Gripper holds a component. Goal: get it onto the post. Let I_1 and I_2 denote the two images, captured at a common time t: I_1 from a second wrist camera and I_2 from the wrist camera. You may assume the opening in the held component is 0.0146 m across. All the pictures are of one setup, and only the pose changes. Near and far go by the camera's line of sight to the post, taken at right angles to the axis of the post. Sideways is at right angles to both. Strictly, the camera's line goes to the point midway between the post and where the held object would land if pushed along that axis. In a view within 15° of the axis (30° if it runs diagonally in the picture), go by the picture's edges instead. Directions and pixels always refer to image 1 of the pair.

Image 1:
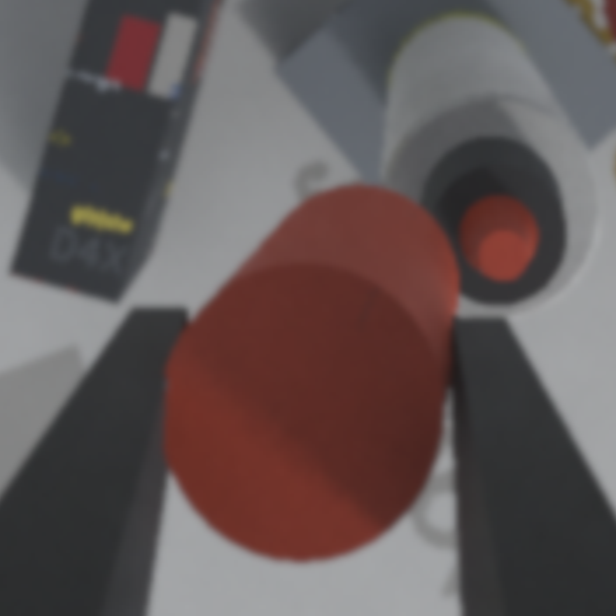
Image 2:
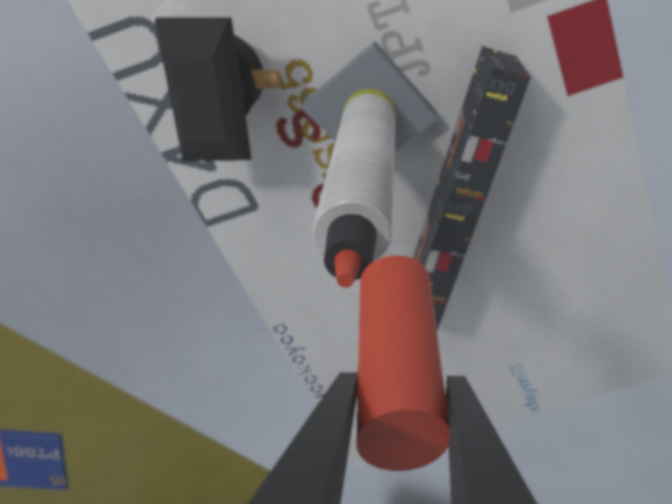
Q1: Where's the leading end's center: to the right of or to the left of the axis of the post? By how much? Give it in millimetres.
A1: left, 12.2 mm
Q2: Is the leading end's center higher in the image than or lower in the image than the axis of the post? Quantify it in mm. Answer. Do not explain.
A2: lower, 1.8 mm
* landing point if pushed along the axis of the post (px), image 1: (359, 278)

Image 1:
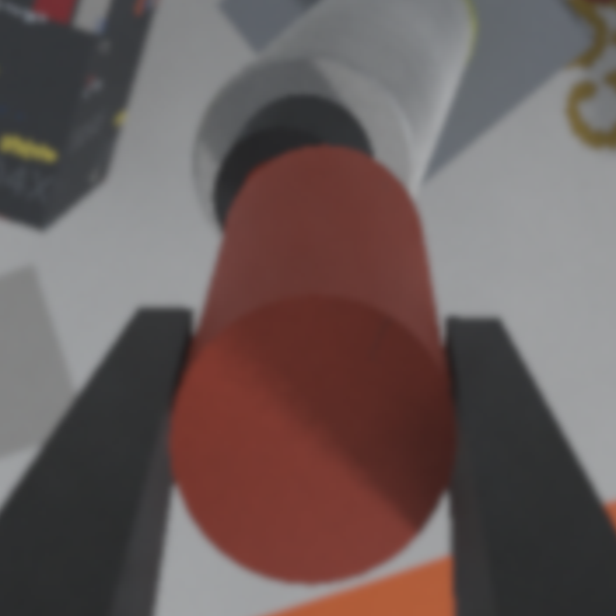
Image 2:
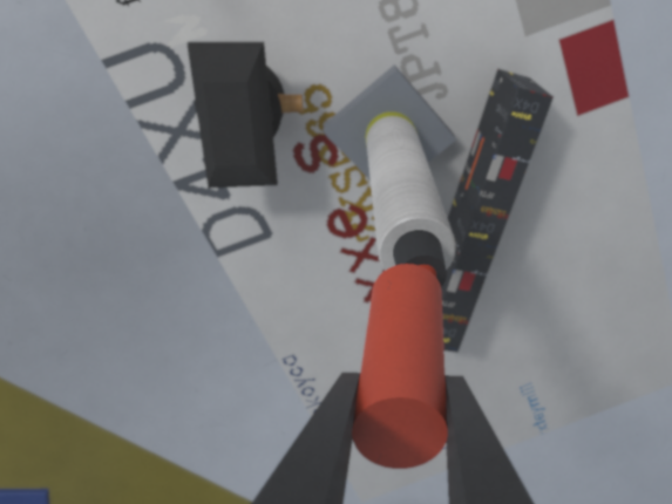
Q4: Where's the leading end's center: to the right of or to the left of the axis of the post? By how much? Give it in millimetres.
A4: right, 5.2 mm
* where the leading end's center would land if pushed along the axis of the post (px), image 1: (325, 243)

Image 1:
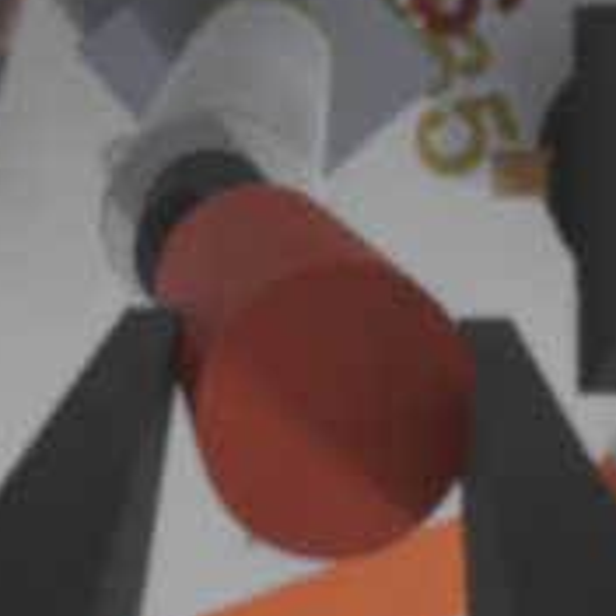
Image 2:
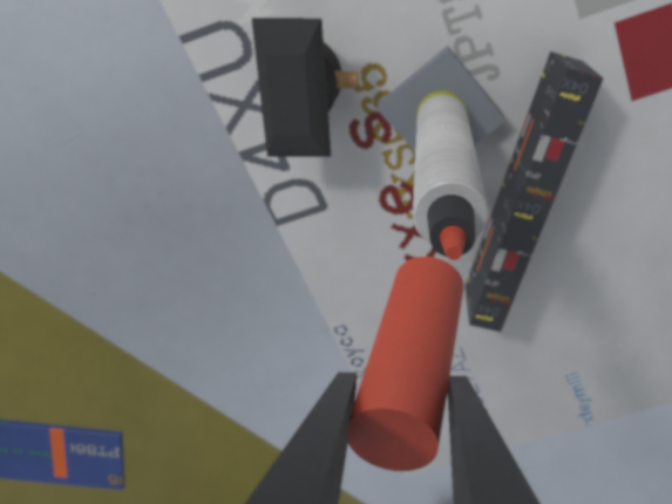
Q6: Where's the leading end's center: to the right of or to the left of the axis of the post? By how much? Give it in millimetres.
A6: right, 5.7 mm
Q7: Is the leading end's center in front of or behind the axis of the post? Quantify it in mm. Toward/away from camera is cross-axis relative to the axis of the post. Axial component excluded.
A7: in front, 3.5 mm
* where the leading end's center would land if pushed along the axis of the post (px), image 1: (264, 253)
